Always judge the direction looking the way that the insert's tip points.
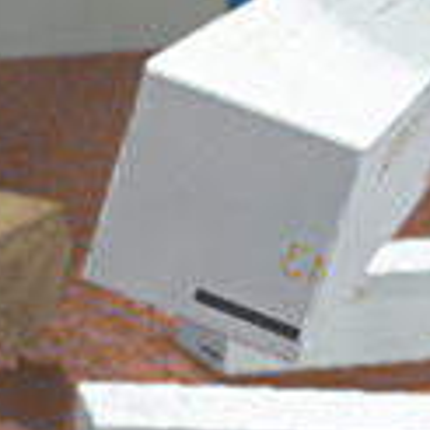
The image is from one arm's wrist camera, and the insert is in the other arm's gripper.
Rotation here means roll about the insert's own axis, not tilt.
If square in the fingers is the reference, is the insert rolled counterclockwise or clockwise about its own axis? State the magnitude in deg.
counterclockwise, 15 degrees

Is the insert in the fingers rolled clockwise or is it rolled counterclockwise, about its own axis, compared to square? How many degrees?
counterclockwise, 15 degrees
